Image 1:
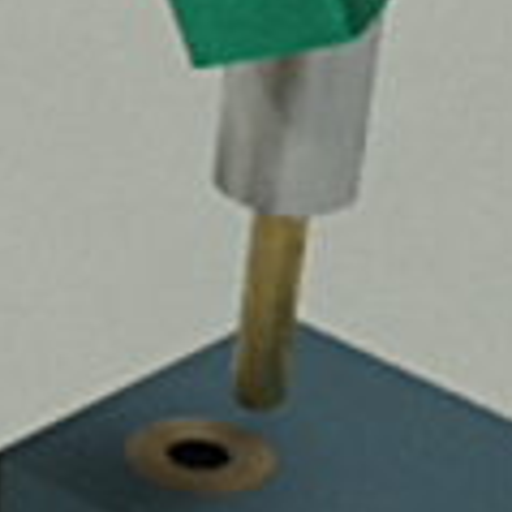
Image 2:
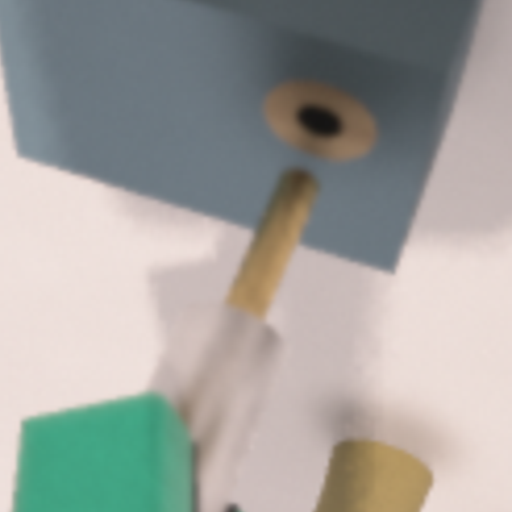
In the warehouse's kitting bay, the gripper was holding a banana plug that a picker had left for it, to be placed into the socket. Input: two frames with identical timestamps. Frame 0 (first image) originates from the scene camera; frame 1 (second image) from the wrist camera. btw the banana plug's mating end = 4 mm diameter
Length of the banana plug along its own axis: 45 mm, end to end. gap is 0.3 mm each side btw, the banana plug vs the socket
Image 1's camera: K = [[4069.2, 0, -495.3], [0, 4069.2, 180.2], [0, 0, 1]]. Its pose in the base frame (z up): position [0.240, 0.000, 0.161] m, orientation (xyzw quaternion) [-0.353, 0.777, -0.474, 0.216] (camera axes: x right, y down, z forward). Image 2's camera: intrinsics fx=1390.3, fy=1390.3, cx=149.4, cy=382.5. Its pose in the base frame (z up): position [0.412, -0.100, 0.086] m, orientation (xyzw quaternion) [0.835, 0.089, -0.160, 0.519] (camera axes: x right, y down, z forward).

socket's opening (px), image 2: (319, 121)
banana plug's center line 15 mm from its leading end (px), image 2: (245, 307)
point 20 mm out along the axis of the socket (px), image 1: (220, 209)
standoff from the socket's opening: 2 mm

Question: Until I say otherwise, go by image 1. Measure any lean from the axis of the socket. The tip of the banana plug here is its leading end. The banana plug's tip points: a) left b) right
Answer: a

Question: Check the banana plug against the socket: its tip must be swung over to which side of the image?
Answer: Right
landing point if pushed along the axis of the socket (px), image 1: (253, 430)
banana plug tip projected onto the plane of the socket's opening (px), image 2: (310, 156)

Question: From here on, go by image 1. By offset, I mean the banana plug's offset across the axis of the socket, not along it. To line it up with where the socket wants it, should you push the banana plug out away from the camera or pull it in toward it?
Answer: Pull in
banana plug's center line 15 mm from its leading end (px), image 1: (280, 219)
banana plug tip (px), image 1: (256, 402)
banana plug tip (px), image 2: (302, 176)
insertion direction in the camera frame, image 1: [0.00, 0.89, 0.46]
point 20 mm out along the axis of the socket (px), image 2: (246, 300)
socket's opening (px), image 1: (198, 455)
